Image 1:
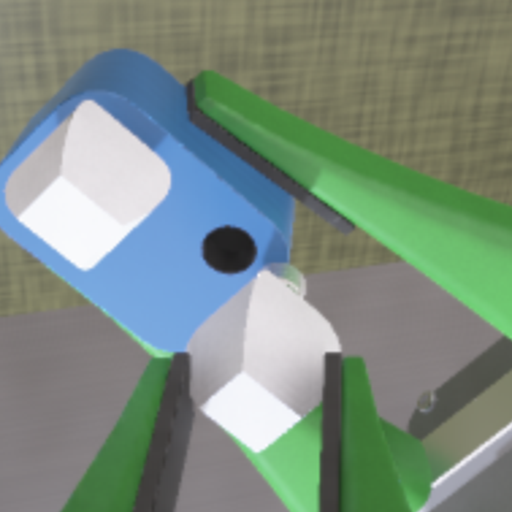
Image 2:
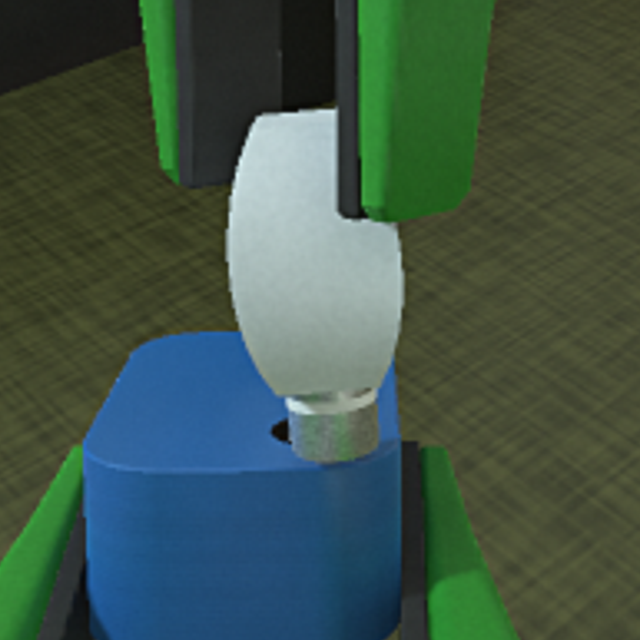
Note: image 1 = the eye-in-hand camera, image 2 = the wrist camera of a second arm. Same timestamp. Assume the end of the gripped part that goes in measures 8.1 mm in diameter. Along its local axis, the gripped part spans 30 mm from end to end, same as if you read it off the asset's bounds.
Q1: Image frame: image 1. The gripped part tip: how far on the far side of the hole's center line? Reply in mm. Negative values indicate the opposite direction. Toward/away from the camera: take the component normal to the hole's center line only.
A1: 3.5

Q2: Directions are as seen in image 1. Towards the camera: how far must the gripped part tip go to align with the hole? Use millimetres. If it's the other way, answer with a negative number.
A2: 3.5

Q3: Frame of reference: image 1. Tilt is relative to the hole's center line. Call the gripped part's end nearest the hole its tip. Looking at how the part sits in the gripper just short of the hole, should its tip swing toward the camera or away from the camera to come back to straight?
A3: Its tip should swing 3° away from the camera.

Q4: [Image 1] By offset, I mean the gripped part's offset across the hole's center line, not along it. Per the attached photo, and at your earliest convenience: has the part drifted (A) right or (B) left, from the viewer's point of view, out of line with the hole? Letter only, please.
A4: A

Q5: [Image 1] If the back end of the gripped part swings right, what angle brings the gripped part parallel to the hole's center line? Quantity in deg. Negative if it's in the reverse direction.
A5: 4

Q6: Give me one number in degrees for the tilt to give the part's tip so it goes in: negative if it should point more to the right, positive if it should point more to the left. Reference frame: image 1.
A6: +4°
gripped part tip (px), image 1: (280, 283)
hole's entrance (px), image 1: (229, 250)
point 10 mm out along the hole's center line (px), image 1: (222, 283)
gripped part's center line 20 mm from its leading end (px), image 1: (261, 363)
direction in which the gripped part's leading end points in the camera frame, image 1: [0.05, -0.41, 0.91]
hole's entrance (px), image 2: (315, 429)
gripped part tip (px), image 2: (336, 446)
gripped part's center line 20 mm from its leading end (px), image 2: (315, 232)
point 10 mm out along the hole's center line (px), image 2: (314, 331)
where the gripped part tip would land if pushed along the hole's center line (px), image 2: (336, 465)
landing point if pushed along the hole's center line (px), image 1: (280, 277)

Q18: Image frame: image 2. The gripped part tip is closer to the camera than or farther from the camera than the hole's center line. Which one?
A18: closer

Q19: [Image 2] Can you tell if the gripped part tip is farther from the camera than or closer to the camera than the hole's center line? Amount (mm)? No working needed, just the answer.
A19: 9.2 mm closer
